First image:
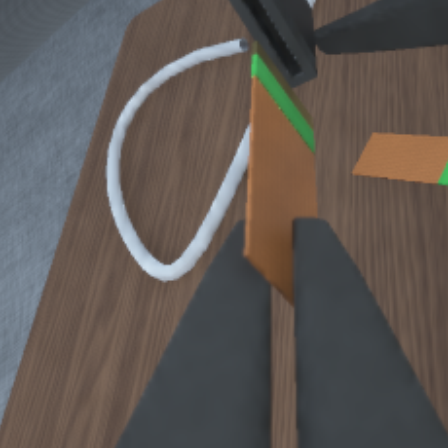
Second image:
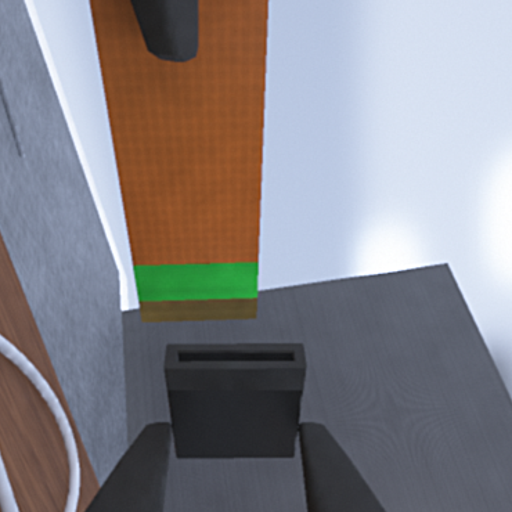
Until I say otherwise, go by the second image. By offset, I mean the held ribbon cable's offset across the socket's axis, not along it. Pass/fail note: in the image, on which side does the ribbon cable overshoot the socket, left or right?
Left
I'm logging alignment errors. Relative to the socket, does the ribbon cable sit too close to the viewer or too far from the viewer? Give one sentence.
It sits too far from the viewer.
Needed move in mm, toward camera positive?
0.8 mm
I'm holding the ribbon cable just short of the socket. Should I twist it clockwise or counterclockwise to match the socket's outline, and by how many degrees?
Clockwise, 3 degrees.
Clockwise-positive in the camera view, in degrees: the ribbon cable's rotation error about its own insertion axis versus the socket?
-3°
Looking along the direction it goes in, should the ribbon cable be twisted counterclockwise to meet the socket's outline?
No.
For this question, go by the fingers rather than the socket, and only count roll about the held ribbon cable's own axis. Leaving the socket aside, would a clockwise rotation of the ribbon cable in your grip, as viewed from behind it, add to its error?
No
